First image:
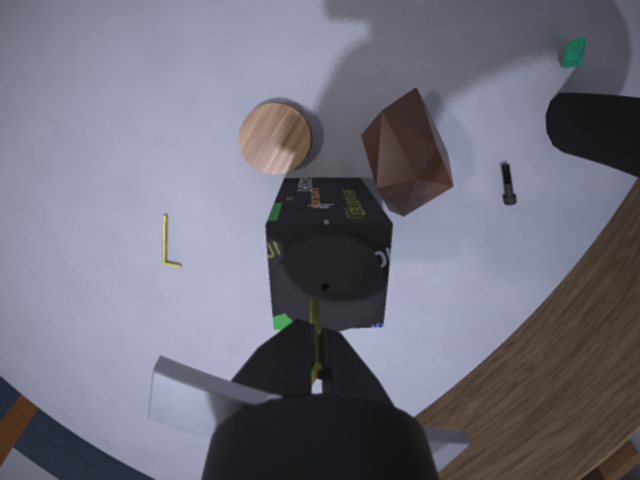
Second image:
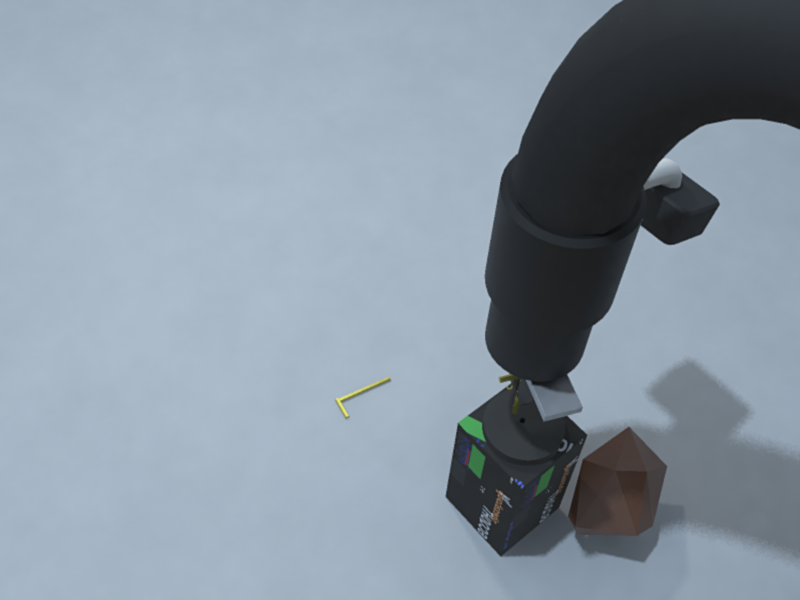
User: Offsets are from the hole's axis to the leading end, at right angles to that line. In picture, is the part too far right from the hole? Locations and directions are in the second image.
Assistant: No
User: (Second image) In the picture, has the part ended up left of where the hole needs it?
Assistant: Yes
